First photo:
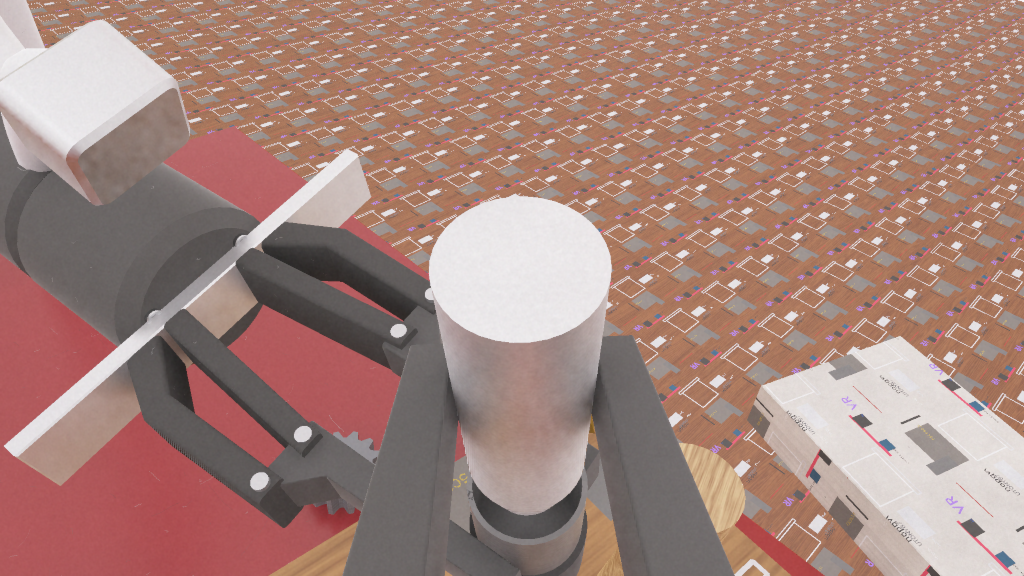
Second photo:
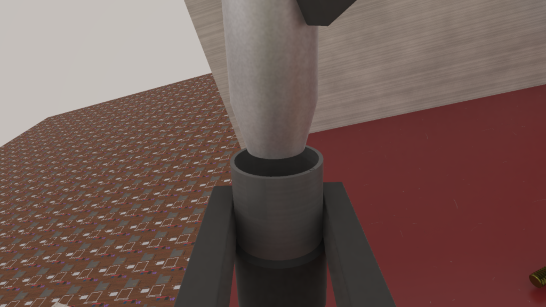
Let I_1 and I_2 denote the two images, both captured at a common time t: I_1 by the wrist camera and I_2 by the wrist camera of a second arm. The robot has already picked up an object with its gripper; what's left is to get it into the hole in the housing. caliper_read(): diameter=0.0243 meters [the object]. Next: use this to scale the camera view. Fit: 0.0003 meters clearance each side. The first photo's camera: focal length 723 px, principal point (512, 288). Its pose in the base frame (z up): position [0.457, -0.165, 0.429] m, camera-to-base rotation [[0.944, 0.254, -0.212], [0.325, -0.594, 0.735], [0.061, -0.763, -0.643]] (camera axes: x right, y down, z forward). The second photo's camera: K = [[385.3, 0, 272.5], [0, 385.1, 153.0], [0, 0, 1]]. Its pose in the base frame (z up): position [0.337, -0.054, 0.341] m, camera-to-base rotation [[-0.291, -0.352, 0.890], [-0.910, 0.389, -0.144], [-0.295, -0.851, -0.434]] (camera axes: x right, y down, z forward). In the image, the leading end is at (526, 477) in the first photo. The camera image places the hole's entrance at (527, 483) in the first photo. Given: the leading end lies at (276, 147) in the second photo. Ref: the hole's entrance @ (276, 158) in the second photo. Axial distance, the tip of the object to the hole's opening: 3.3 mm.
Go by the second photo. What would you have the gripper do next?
It's lined up and straight, so guide it straight in.
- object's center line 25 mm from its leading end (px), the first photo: (525, 431)
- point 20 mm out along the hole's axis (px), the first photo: (525, 448)
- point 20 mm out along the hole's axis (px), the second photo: (273, 91)
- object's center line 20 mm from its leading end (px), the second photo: (273, 79)
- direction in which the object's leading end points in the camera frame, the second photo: [0.04, 0.92, 0.38]
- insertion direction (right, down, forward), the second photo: [0.04, 0.92, 0.38]
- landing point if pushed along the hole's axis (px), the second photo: (276, 158)
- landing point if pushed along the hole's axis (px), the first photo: (527, 483)
